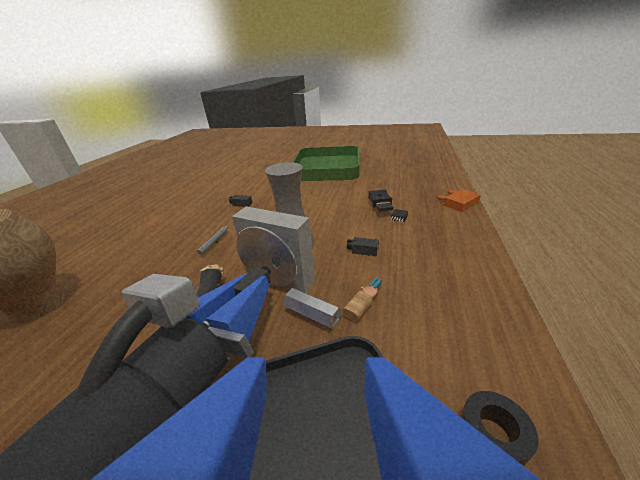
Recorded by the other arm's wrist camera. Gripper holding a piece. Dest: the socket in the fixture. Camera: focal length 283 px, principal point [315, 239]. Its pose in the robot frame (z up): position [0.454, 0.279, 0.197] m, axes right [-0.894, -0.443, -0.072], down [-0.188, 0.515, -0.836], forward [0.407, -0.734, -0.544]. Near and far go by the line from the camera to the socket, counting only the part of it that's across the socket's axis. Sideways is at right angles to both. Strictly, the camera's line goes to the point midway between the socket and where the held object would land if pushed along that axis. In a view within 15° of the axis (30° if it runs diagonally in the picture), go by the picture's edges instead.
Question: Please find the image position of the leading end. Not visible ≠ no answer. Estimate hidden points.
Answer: [266, 270]
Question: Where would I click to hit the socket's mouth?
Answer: [275, 262]
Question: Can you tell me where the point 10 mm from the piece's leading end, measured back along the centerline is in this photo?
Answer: [260, 276]
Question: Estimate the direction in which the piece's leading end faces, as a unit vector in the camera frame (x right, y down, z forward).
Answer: [0.44, -0.52, 0.73]
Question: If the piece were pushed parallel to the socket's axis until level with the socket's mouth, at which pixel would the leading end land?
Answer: [271, 264]
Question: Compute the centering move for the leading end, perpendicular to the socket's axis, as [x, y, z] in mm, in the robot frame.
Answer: [-4.9, 0.0, 4.0]
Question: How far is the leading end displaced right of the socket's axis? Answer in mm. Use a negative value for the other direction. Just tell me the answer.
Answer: -1.1
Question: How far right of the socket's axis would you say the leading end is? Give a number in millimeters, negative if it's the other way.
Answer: -1.1
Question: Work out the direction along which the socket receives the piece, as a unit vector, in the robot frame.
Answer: [0.00, -1.00, 0.00]
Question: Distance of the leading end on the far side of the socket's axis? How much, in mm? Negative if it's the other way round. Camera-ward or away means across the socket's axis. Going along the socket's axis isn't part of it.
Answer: 6.3
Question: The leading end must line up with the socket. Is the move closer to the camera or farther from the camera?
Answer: closer
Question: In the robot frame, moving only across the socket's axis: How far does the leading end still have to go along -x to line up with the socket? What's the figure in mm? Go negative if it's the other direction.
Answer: 4.9
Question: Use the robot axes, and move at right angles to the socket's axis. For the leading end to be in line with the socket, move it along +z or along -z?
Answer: +z
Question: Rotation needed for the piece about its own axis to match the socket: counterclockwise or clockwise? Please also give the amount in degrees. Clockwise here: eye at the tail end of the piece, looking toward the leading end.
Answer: Unclear from this view: probably between 16° clockwise and 13° counterclockwise. A closer look or another angle would help.
